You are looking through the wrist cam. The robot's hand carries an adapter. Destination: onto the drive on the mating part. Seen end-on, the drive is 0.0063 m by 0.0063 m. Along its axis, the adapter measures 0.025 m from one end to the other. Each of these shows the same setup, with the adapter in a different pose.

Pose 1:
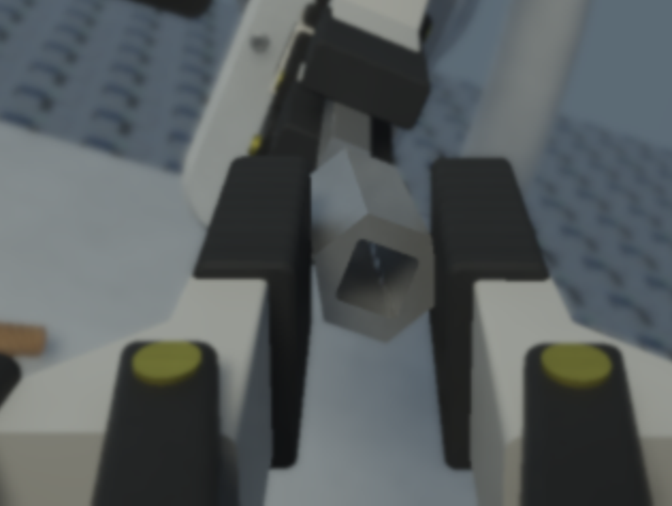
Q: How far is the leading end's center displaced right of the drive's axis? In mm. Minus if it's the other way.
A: +1.5

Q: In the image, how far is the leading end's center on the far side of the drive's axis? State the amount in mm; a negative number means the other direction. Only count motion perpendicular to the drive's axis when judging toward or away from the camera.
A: -4.3

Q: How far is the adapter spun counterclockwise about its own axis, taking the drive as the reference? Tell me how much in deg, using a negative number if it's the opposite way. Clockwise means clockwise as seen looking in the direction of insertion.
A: 0

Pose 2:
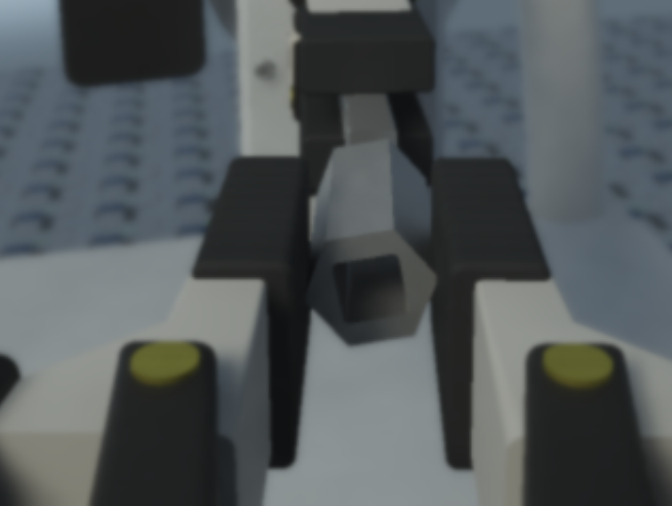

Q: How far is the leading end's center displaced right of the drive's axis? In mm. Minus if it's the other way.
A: -1.2

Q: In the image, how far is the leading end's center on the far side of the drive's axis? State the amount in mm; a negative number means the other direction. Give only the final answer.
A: +0.3

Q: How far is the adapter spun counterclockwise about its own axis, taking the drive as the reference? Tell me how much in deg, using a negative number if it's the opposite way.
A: +11

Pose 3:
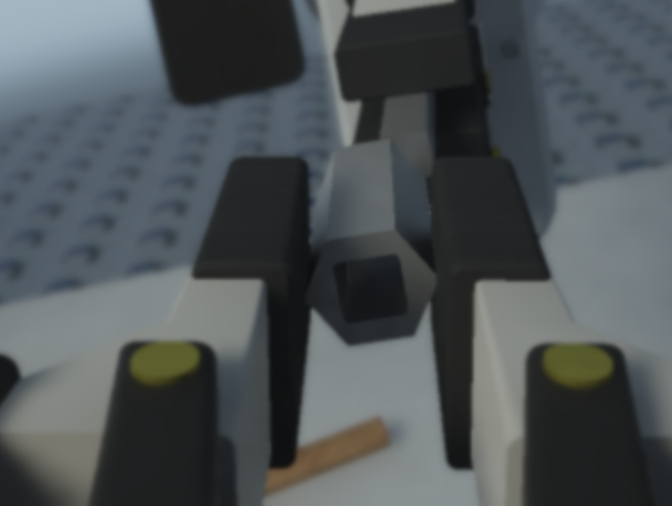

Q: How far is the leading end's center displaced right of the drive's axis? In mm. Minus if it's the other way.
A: -4.2

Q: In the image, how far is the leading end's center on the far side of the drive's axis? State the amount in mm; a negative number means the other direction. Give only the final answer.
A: +1.1

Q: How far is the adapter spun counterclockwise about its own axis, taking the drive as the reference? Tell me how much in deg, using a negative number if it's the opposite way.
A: +1

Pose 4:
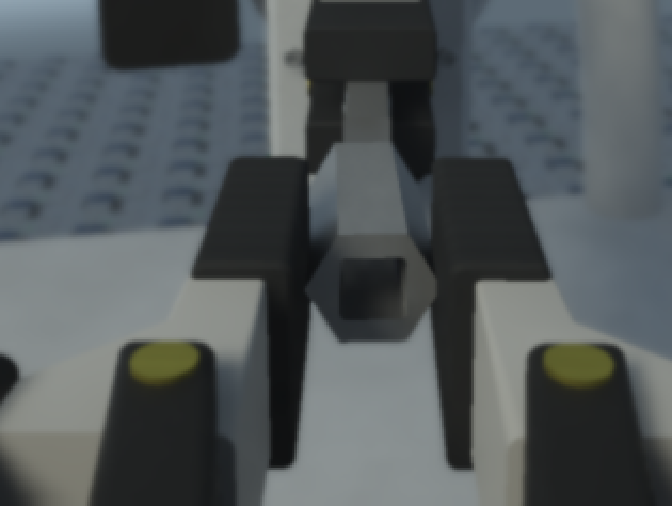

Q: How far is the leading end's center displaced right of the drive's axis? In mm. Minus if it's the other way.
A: -0.4

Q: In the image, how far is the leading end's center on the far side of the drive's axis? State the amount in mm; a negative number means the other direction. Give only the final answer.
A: +1.2

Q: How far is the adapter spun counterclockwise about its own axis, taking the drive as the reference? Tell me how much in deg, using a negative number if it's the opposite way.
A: 0
